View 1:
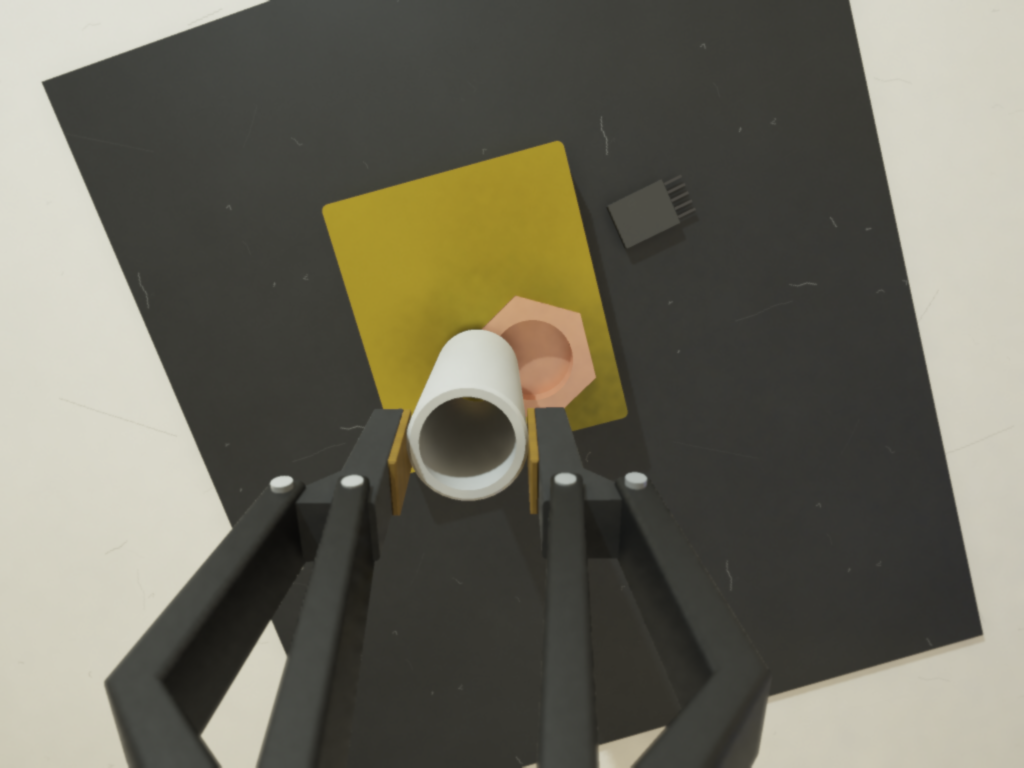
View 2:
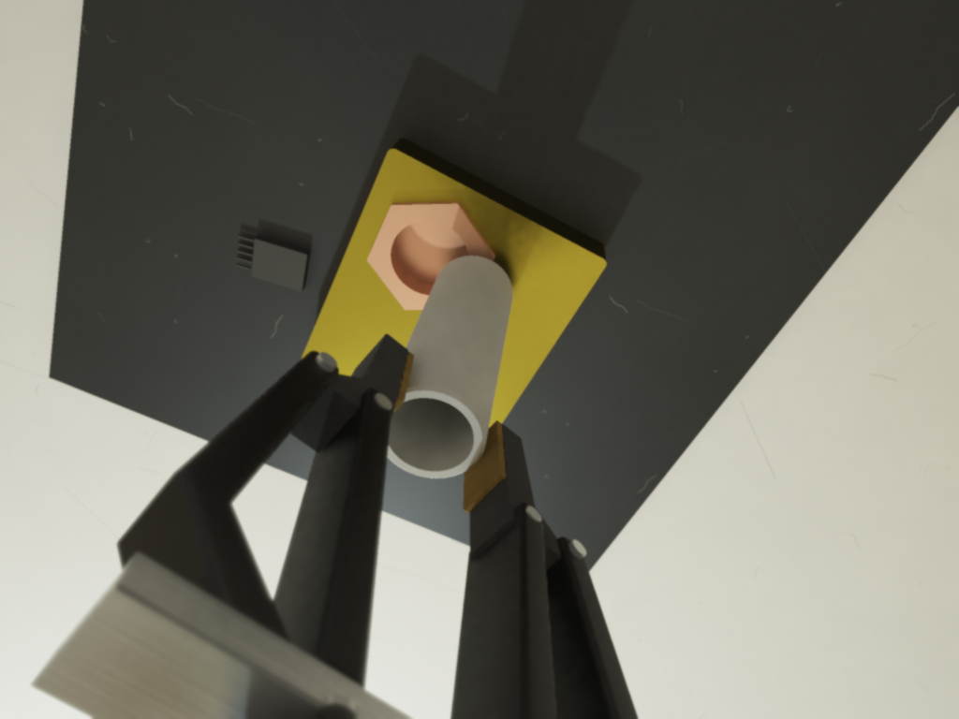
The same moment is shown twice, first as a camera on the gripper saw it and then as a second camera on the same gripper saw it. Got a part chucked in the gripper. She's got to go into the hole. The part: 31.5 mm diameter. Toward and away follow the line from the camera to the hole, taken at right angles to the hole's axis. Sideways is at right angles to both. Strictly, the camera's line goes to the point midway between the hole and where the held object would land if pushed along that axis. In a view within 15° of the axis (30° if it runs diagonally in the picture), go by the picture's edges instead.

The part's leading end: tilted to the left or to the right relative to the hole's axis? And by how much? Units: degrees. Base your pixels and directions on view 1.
left, 1°
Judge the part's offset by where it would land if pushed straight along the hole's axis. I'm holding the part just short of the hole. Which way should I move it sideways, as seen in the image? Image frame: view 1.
Right.
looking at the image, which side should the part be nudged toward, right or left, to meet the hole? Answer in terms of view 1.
right
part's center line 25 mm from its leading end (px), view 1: (475, 384)
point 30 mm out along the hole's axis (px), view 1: (535, 375)
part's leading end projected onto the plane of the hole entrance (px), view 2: (474, 288)
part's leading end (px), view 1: (477, 370)
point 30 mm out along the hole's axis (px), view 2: (414, 291)
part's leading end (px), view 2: (473, 292)
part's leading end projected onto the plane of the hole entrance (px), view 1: (478, 368)
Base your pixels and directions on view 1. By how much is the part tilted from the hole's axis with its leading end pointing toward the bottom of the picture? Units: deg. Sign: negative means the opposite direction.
-1
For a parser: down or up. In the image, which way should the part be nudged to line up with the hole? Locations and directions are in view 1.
up
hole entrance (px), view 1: (532, 360)
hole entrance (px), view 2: (429, 259)
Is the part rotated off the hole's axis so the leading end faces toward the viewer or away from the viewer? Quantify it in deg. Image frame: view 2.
away, 1°
